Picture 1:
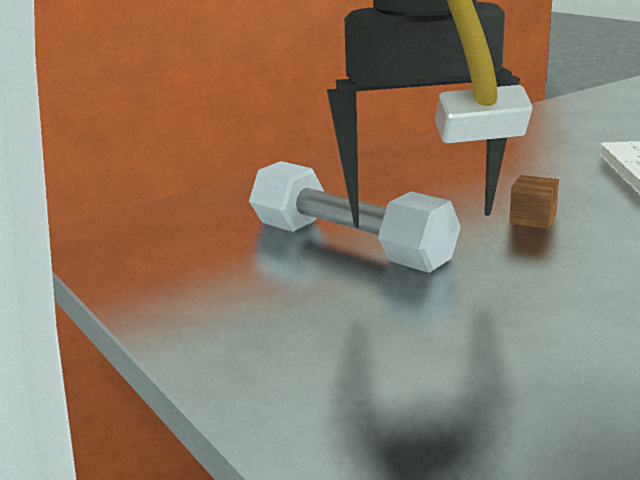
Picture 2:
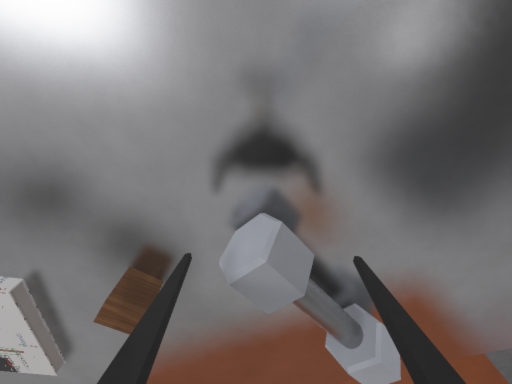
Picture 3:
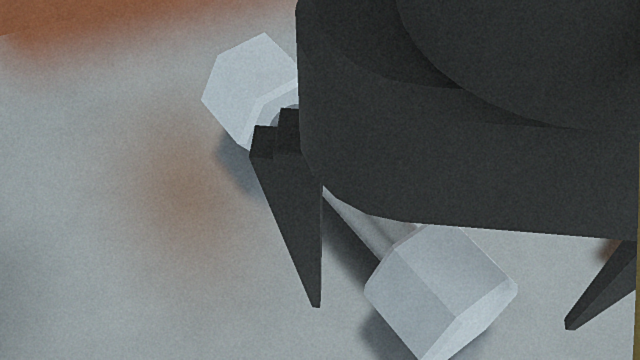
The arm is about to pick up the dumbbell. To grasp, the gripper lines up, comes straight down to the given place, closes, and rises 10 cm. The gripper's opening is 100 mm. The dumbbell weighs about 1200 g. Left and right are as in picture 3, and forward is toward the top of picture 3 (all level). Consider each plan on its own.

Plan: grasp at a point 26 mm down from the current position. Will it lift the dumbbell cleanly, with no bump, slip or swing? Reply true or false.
false

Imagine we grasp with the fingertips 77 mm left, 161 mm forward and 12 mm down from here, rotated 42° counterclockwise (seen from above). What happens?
It slips out of the fingers as they lift.

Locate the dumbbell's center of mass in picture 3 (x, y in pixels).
(343, 183)
